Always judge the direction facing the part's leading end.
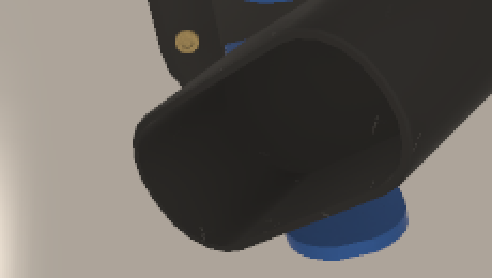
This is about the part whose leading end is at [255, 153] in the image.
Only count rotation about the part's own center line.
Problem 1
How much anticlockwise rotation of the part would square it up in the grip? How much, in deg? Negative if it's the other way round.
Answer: -27.4
